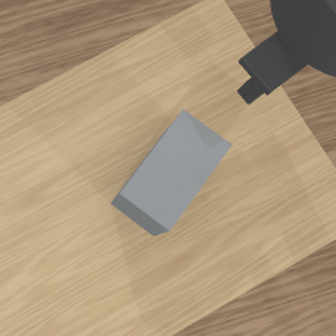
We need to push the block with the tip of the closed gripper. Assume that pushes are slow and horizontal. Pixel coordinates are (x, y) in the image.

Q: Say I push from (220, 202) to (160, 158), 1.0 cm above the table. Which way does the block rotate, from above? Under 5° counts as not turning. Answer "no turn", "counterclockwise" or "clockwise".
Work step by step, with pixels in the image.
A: In the image, it goes mostly left.
The center of mass is at (167, 176). Projected to the push's height, it's at (162, 180).
The push's line passes above the center of mass.
Pushing left, above the center of mass, turns it counterclockwise.
Answer: counterclockwise
